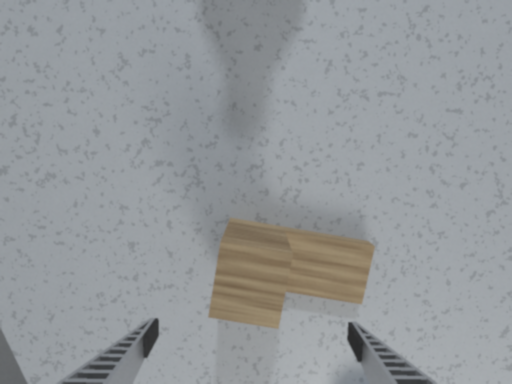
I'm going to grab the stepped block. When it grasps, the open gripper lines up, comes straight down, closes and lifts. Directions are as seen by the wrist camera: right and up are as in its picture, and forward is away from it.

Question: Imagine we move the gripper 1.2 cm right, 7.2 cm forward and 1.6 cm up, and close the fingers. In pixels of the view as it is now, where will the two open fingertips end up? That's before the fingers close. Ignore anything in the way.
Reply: [205, 263] and [335, 265]

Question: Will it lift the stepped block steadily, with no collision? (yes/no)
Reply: yes
